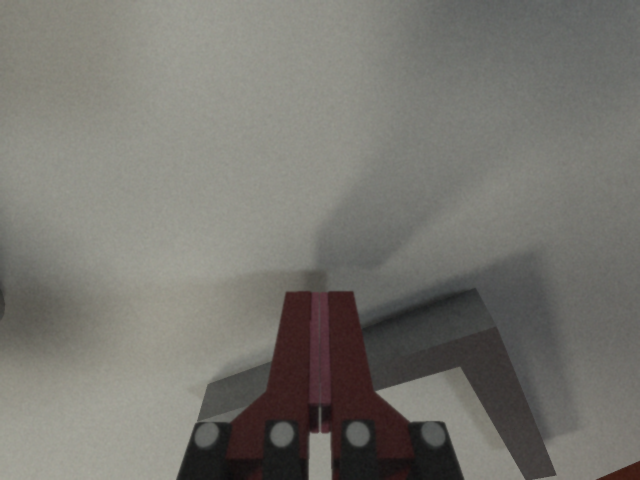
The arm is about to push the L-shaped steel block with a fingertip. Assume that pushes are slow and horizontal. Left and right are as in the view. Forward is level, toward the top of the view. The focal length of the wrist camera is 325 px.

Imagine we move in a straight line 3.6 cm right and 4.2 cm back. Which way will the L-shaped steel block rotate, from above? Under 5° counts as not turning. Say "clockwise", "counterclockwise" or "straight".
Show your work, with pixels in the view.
The push goes from (319, 307) to (409, 378).
In the view, it goes mostly right.
The center of mass is at (430, 394). Projected to the push's height, it's at (432, 401).
The push's line passes through the center of mass.
Pushing right, through the center of mass, slides it with almost no turn.
Answer: straight

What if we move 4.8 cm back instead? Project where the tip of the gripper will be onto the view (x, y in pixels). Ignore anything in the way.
(319, 386)

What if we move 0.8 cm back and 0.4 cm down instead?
(319, 313)

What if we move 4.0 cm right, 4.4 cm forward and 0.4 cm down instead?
(475, 177)

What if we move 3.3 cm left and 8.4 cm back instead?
(251, 426)

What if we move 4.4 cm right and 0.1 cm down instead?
(452, 303)

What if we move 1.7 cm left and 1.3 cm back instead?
(271, 332)

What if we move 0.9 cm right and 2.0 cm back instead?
(345, 344)
